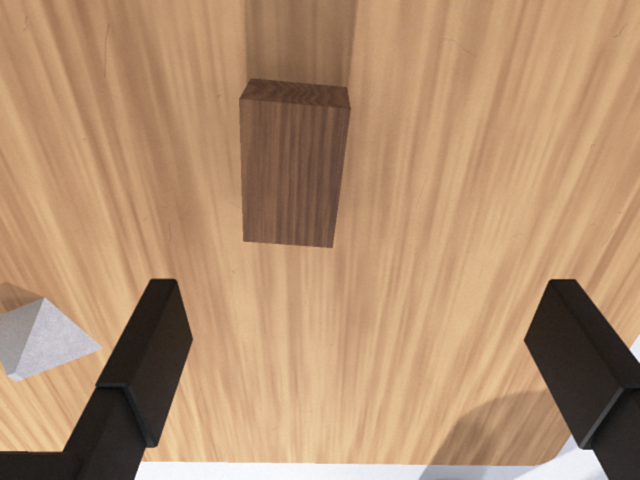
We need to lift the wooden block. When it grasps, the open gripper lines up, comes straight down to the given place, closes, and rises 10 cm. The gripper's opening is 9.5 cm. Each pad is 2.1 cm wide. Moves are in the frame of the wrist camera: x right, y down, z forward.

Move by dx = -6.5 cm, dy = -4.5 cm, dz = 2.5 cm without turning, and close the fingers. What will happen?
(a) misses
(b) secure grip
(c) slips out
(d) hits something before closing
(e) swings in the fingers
d

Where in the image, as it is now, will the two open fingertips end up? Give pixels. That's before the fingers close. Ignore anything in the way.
(16, 163) and (300, 163)

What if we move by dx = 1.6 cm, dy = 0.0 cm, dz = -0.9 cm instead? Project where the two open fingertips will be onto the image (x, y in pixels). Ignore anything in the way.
(239, 316) and (619, 317)

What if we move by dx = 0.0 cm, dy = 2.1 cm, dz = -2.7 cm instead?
(143, 435) and (604, 436)

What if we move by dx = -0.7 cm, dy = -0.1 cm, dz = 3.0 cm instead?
(193, 291) and (467, 292)

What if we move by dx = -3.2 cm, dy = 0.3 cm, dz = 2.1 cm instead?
(108, 309) and (401, 309)
